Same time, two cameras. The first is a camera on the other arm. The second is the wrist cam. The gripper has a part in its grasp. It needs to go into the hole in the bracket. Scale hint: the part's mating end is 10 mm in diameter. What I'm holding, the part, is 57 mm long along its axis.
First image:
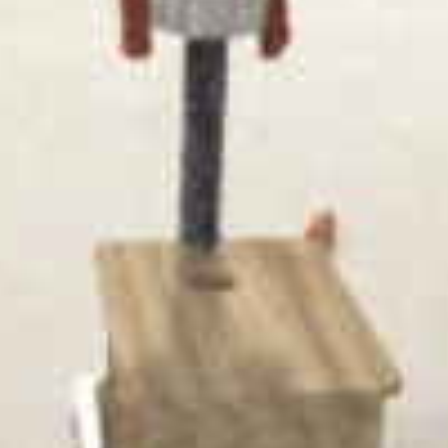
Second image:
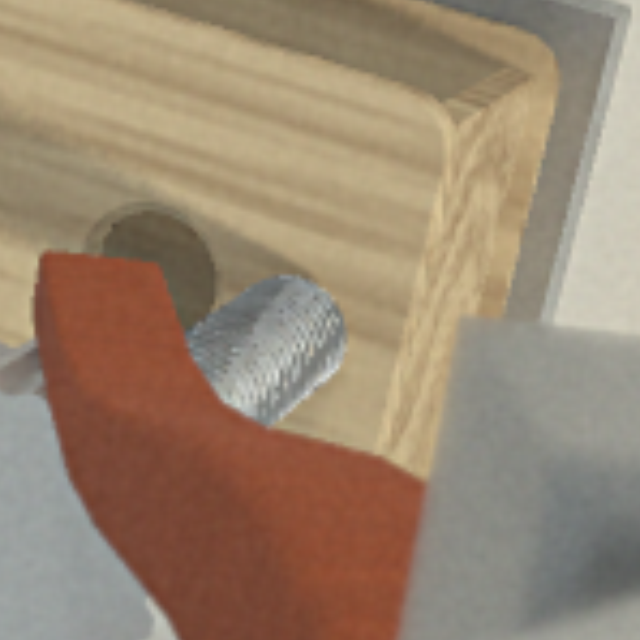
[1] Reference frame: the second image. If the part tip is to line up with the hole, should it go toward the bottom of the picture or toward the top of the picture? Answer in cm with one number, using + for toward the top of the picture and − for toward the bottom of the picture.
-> 0.2
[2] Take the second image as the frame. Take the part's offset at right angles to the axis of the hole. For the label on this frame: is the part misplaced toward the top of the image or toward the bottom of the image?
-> Bottom
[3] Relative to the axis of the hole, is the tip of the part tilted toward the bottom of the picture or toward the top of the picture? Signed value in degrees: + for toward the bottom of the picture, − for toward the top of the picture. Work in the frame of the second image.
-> 0
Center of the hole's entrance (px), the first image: (211, 278)
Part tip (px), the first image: (198, 245)
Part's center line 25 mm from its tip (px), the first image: (202, 132)
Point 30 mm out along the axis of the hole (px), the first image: (217, 137)
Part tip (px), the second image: (293, 330)
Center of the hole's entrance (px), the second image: (150, 279)
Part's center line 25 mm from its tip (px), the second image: (176, 416)
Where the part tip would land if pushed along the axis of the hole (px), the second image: (300, 325)
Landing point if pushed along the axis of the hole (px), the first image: (198, 252)
